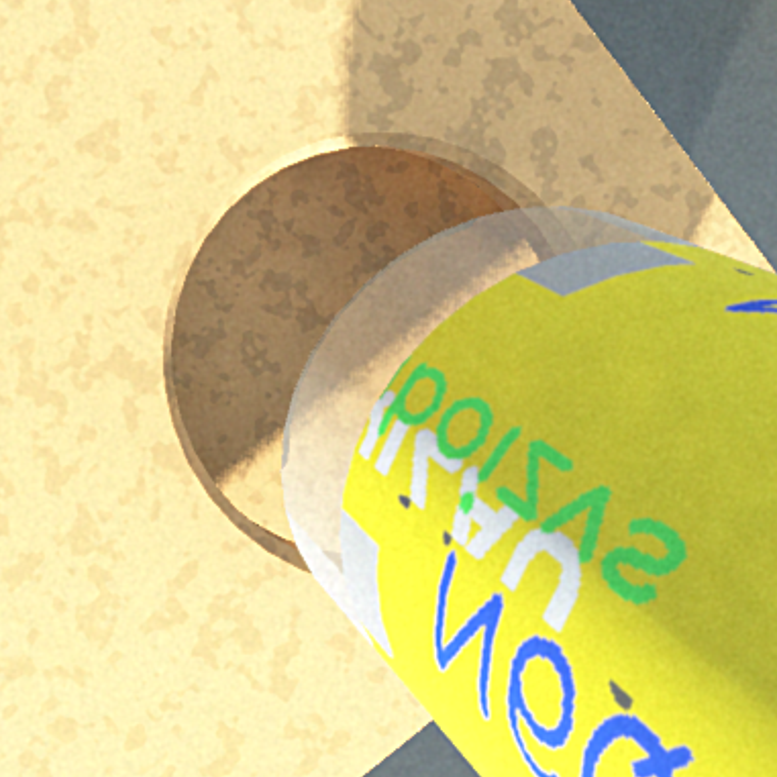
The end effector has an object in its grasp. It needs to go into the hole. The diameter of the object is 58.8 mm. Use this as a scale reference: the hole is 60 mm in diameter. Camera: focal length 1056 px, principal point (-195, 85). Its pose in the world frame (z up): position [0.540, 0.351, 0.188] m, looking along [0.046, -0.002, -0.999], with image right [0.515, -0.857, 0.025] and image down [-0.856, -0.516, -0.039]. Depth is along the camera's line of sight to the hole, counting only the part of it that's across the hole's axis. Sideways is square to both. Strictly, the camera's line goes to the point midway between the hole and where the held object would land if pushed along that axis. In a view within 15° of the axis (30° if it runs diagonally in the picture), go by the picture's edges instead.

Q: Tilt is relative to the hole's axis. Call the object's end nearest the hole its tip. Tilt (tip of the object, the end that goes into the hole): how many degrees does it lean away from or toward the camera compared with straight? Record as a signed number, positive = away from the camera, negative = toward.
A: -7°
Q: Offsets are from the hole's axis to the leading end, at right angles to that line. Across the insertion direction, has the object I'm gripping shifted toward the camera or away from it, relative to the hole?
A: It has shifted away from the camera.
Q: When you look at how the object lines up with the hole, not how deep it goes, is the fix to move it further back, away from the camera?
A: No
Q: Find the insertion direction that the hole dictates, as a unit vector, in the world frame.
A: [0.00, 0.00, -1.00]
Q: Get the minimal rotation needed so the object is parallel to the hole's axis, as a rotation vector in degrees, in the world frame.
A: [-8, 10, 0]
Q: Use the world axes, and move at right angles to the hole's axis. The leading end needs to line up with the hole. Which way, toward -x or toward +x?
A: +x
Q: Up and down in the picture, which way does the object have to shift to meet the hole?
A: Up
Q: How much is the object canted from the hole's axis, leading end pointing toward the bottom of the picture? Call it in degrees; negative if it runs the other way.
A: -11
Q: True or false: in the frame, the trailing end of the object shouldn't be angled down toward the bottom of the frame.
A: True
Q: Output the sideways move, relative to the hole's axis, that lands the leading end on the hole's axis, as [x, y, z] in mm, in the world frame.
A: [2.4, 5.2, 0.0]
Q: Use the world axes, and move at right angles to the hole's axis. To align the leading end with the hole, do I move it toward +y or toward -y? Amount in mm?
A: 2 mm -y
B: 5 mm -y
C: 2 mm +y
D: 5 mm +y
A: D
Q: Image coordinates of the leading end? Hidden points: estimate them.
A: (505, 431)
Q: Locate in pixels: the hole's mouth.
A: (386, 358)
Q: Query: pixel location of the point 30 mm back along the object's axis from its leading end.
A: (730, 590)
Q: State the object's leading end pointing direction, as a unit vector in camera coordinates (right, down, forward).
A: [-0.06, -0.18, 0.98]
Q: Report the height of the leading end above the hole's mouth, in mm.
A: 20 mm
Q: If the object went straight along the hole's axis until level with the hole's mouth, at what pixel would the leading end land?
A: (410, 391)
